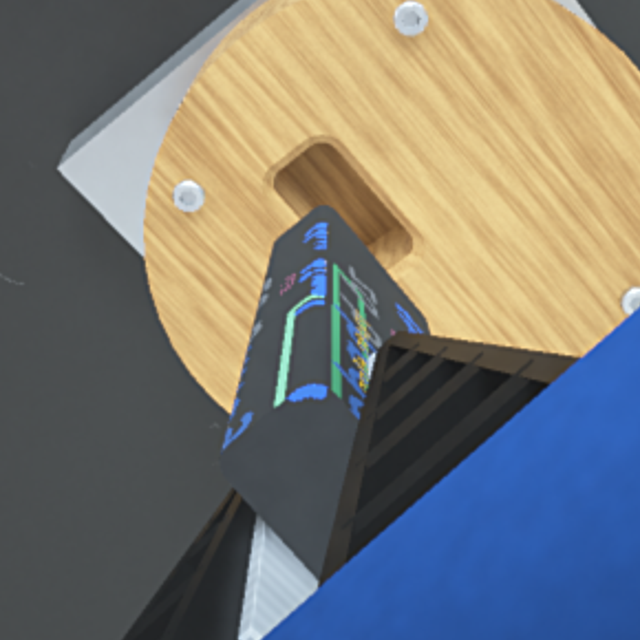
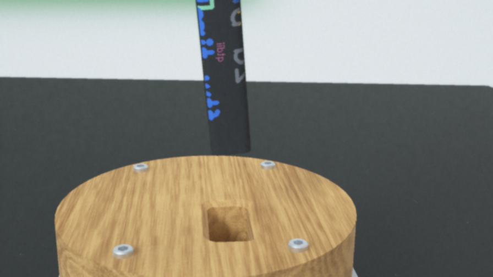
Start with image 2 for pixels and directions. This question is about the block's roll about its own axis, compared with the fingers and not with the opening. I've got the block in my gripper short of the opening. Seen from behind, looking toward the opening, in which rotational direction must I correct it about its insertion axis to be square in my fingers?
Counter-clockwise
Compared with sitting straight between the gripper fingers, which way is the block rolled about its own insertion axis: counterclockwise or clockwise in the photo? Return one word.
clockwise
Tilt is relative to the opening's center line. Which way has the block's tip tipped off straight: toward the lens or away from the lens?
Away from the lens, by 8°.
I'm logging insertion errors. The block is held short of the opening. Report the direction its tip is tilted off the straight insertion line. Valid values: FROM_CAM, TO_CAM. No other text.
FROM_CAM
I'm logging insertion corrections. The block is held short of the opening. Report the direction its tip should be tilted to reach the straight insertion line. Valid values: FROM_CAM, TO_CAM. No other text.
TO_CAM
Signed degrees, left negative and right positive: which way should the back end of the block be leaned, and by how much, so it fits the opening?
+5°
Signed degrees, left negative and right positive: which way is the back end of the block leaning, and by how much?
-5°
